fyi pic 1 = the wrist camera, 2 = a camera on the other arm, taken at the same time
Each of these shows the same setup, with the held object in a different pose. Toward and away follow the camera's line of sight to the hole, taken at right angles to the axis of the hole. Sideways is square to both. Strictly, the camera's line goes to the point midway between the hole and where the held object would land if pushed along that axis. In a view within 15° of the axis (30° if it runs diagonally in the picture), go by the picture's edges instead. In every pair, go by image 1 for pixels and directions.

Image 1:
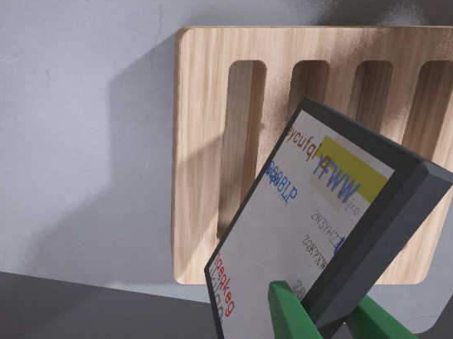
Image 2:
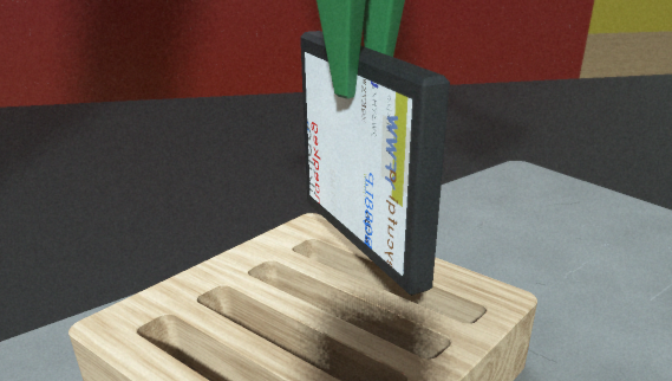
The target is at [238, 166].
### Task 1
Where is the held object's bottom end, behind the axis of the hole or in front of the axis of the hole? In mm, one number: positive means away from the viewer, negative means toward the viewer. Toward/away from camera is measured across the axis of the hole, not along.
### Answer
6
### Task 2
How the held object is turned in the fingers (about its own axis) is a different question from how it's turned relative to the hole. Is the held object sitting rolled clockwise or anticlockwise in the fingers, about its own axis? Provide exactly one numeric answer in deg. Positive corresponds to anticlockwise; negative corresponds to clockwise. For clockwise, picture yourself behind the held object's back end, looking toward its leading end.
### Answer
-23
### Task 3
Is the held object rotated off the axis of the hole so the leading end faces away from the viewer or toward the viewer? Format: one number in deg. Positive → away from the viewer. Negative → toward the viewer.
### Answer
0
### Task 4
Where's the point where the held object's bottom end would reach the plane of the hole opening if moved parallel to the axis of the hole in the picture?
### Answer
[249, 178]
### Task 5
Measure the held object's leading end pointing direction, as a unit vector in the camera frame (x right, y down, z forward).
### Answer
[0.00, -0.38, 0.93]

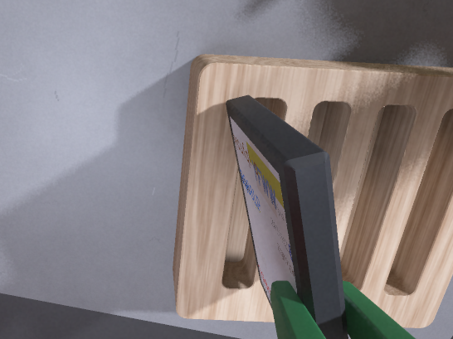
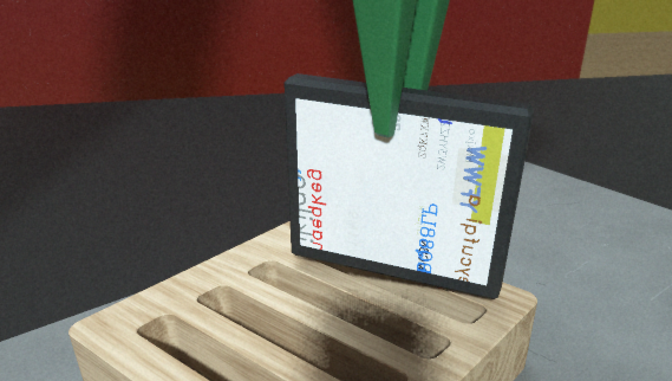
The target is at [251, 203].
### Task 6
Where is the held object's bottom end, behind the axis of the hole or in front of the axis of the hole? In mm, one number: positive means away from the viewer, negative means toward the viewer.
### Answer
-3
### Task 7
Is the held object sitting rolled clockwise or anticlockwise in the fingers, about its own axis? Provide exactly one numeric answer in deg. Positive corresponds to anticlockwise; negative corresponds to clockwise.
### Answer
15
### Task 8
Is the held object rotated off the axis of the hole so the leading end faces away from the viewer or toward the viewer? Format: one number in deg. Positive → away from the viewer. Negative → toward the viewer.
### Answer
1
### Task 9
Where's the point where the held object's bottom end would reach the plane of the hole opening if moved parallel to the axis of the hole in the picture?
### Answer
[253, 192]
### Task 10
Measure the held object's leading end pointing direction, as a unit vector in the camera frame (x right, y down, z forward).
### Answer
[0.00, -0.36, 0.93]

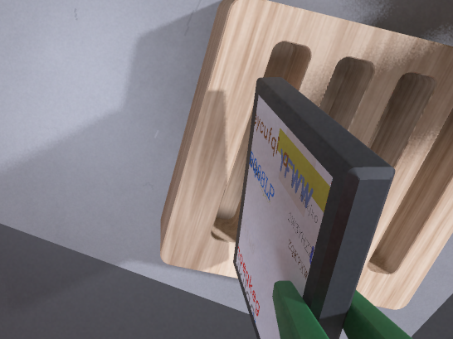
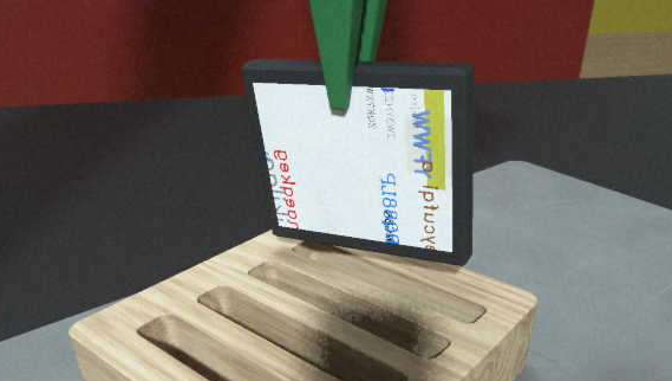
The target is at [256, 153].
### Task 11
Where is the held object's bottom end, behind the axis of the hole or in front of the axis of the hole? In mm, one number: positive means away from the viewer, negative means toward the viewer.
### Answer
4
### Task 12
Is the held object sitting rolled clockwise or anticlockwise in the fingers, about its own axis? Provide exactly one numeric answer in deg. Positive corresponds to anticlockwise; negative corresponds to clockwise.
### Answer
0
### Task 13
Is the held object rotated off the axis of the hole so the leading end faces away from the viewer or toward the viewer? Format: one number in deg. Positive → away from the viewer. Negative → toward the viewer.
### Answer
-6
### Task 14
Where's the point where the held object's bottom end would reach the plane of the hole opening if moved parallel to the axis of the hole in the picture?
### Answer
[248, 170]
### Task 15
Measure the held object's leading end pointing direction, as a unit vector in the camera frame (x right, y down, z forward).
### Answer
[-0.03, -0.47, 0.88]

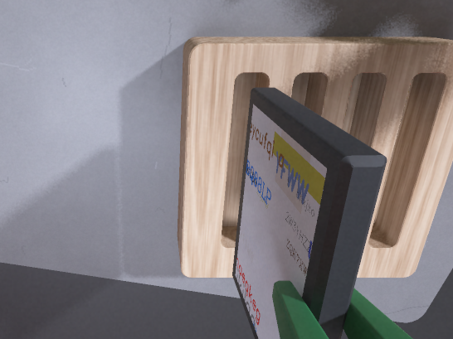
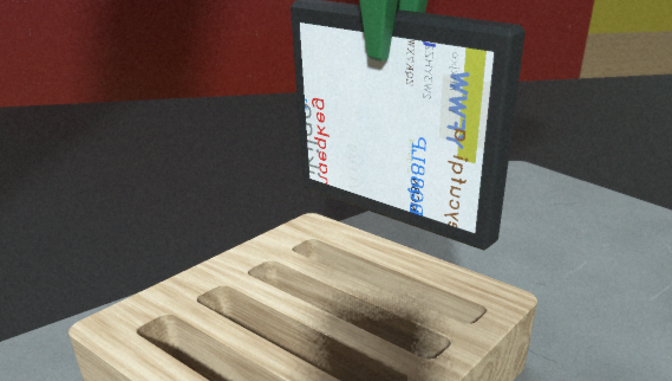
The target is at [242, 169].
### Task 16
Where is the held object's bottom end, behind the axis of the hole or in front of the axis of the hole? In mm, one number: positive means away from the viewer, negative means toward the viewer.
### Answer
-3
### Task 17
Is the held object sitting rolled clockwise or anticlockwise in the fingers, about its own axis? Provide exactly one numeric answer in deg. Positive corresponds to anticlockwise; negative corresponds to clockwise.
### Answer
0
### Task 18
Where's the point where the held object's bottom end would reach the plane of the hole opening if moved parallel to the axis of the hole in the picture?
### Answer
[237, 164]
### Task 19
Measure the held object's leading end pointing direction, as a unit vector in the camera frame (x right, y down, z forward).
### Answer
[-0.04, -0.40, 0.92]

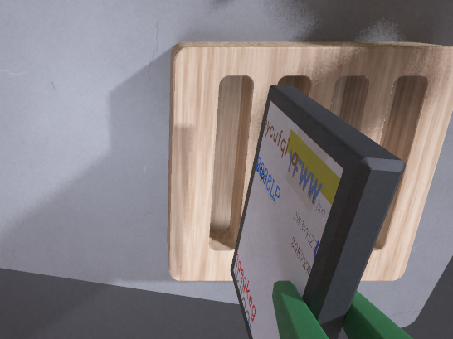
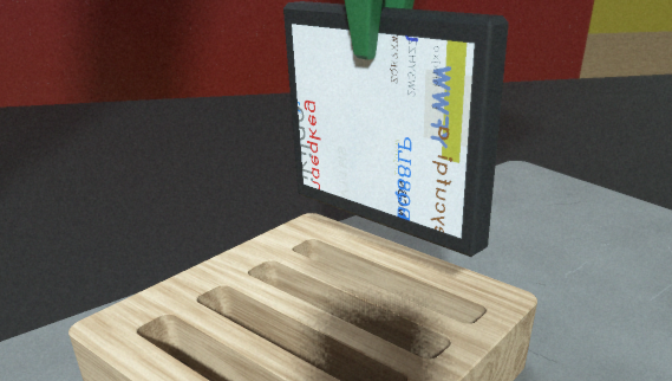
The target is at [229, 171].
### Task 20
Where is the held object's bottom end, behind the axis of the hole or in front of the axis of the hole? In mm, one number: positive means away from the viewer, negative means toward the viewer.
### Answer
0
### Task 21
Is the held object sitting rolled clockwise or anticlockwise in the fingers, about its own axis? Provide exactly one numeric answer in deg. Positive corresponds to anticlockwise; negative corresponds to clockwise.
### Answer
-5
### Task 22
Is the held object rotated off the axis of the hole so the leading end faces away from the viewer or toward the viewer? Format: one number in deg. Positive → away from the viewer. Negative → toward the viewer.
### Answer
-2
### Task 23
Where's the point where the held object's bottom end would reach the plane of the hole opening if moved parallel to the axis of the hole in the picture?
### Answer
[243, 162]
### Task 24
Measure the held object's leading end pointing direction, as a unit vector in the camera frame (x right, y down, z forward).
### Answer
[0.00, -0.42, 0.91]

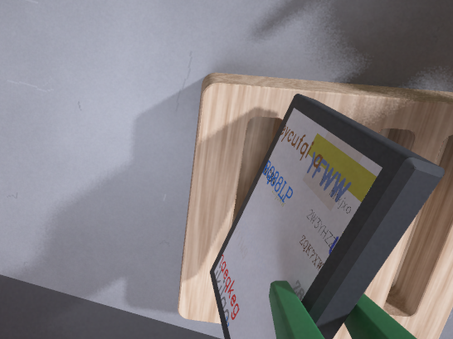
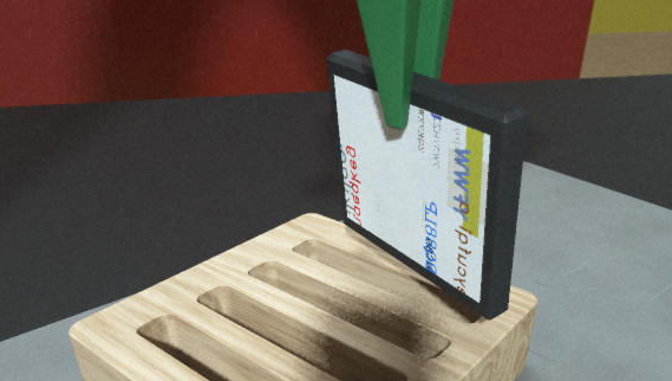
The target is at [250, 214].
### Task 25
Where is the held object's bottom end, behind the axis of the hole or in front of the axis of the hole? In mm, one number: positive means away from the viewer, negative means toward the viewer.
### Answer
-11
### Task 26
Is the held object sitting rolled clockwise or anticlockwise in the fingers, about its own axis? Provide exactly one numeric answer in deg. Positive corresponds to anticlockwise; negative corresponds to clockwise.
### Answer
-19
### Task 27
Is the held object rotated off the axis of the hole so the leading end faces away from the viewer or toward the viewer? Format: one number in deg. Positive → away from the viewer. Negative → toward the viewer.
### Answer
-3
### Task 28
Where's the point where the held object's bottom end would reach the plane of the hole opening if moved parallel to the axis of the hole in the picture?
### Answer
[254, 183]
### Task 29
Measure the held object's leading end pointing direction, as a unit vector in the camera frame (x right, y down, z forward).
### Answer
[0.00, -0.38, 0.93]
